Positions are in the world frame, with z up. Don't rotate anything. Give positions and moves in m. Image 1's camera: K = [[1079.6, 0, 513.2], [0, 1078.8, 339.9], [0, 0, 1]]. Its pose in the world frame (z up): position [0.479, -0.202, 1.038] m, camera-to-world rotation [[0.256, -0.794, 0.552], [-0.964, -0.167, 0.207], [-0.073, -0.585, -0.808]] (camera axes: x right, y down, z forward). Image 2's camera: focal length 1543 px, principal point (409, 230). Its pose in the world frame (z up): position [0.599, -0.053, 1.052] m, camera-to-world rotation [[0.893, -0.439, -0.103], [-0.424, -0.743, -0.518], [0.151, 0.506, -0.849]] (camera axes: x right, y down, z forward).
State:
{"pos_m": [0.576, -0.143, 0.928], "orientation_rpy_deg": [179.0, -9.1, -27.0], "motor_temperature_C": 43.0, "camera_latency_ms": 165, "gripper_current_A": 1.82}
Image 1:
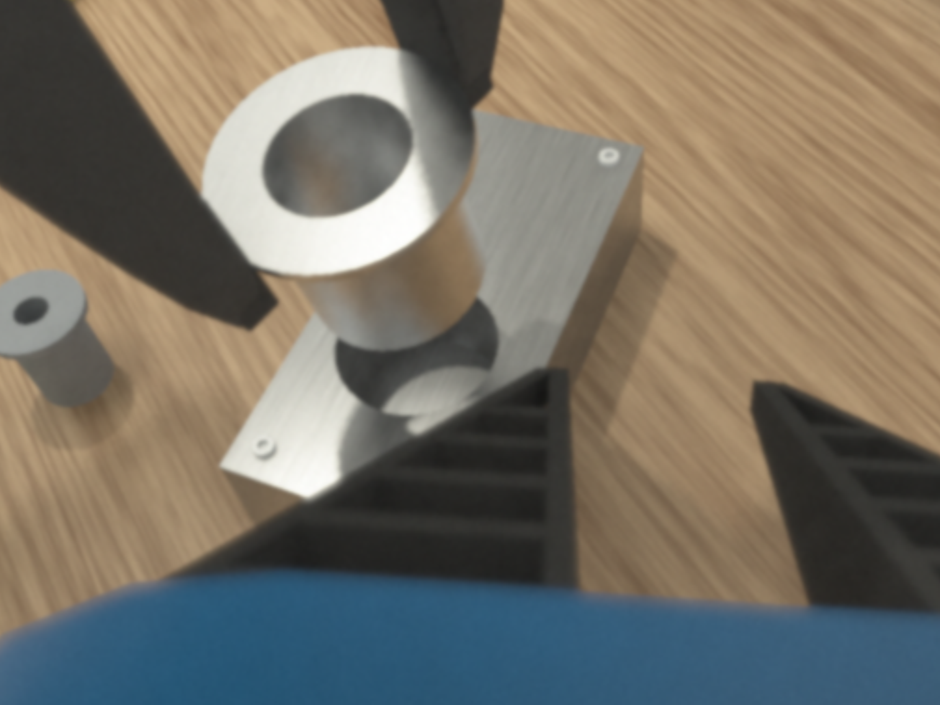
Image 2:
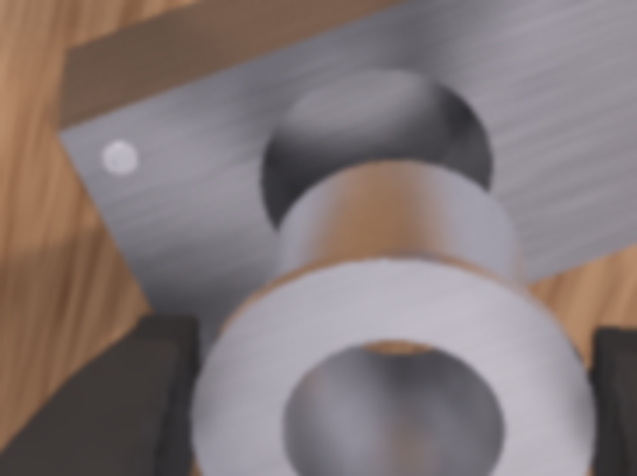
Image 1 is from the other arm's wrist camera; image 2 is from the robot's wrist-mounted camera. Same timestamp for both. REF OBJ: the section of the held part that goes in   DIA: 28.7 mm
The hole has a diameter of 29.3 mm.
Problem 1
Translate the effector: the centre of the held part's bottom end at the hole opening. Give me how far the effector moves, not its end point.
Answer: [0.001, 0.000, -0.021]
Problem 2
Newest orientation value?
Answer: [179.0, -9.1, -27.0]
